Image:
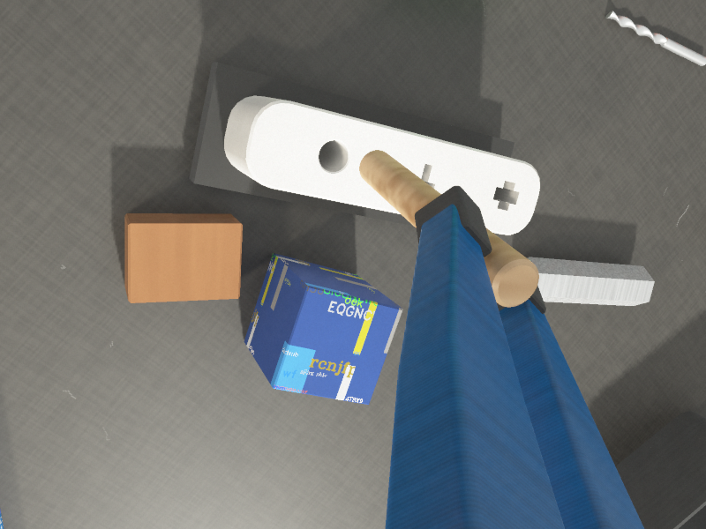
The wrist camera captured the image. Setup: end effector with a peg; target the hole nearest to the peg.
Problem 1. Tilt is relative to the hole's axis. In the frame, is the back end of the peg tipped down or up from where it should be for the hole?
down
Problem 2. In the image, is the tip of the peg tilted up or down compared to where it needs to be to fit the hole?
up
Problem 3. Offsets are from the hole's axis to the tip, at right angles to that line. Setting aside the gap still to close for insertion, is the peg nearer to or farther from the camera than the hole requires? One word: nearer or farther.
nearer
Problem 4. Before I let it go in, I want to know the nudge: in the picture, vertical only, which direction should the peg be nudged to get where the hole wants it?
Down
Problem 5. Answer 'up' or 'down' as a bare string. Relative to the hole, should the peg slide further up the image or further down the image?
down
